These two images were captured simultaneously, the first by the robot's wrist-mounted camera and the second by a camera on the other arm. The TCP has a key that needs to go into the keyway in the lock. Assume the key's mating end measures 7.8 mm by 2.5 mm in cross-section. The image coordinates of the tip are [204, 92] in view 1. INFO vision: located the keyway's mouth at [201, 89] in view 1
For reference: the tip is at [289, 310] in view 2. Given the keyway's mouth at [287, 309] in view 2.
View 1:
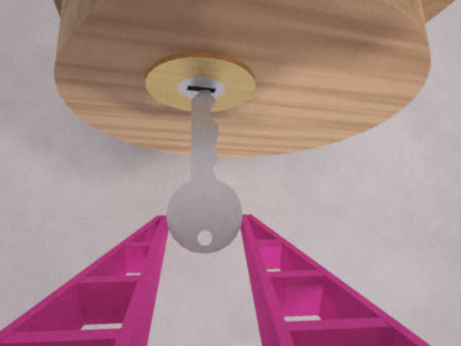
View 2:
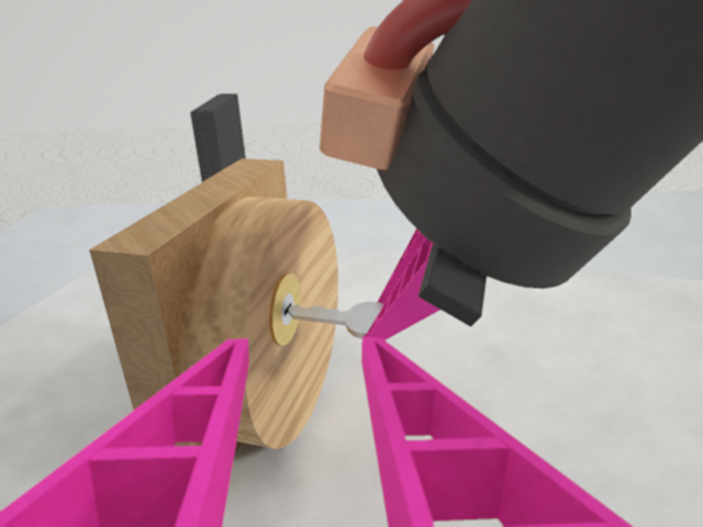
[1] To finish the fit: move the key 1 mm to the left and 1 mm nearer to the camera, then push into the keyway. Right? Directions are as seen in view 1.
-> No. Twist the key 10° clockwise, as seen from its tail end. Then make that move, and guide it straight in.
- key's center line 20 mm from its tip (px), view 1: [204, 157]
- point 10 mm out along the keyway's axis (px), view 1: [201, 121]
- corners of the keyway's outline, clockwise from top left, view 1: [187, 85], [216, 88], [214, 93], [186, 90]
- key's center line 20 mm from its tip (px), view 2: [332, 315]
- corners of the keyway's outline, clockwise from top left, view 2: [291, 301], [291, 307], [284, 317], [283, 311]
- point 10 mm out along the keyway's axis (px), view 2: [309, 311]
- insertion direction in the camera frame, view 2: [-0.96, -0.09, 0.27]
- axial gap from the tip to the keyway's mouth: 0 mm
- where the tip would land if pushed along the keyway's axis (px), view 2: [289, 310]
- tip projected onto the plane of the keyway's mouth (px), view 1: [204, 91]
